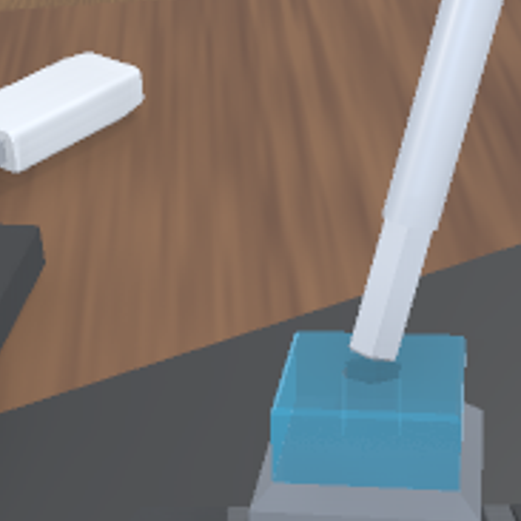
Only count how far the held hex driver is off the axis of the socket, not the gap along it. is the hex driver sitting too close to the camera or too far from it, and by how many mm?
too far from the camera, 1 mm
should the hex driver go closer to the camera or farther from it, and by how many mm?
closer to the camera, 1 mm
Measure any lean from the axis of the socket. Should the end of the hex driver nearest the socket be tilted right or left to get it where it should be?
right
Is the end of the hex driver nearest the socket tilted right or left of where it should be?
left
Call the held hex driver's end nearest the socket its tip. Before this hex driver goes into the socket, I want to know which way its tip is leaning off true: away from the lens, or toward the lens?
Toward the lens
